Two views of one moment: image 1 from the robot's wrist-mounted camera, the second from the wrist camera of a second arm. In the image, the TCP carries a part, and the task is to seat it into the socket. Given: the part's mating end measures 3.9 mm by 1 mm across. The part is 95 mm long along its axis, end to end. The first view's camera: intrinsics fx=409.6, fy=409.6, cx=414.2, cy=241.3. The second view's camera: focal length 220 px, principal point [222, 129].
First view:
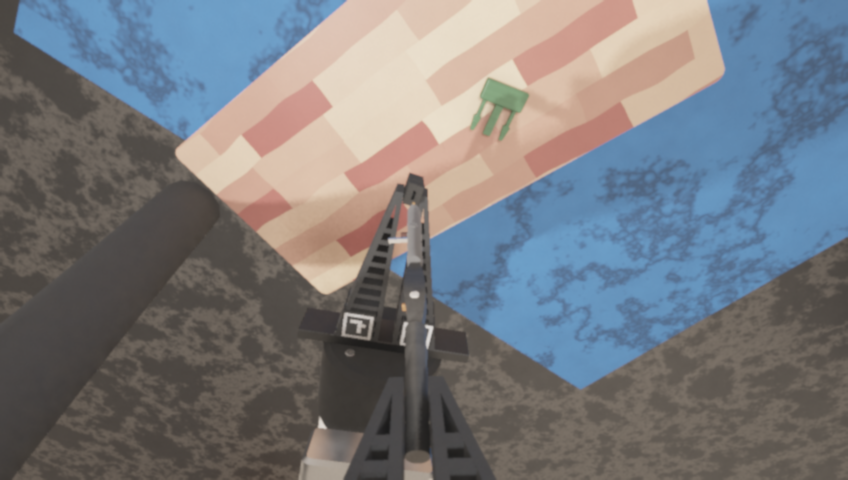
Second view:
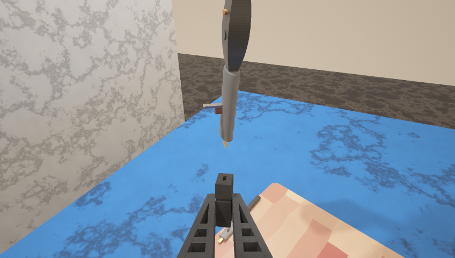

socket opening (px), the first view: [413, 195]
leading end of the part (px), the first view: [414, 205]
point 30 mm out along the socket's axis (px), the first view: [414, 216]
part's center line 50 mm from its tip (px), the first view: [415, 303]
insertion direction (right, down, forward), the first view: [-0.01, -0.35, 0.94]
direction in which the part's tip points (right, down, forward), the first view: [-0.01, -0.67, 0.75]
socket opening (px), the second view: [224, 178]
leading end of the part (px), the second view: [224, 145]
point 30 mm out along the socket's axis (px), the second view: [225, 113]
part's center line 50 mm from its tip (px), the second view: [236, 17]
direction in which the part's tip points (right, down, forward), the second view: [-0.06, 0.79, 0.61]
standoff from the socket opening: 16 mm
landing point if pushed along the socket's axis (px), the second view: [224, 178]
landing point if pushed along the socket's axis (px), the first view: [413, 195]
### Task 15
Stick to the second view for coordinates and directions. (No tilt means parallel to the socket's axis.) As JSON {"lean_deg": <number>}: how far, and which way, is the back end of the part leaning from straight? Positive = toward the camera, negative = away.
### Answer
{"lean_deg": 21}
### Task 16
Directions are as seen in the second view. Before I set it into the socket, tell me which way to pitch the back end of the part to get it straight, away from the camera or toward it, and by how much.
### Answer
Away from the camera by 21°
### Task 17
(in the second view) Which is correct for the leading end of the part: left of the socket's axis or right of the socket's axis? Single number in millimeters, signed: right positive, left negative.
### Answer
0
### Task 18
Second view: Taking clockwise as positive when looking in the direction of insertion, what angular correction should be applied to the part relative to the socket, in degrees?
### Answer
22°
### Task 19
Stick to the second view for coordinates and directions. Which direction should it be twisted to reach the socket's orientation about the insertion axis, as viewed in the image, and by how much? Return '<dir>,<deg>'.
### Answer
clockwise,22
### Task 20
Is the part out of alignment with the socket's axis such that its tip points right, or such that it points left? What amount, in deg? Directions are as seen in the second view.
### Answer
left, 4°
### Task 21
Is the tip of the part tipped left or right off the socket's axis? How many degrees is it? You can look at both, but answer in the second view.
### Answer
left, 4°
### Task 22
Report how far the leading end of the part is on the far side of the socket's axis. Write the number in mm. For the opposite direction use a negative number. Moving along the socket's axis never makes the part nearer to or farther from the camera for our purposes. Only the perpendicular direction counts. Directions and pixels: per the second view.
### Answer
0
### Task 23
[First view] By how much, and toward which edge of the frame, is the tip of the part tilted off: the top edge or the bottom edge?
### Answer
21° toward the top edge
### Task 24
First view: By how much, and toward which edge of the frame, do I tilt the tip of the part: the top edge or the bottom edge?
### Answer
21° toward the bottom edge
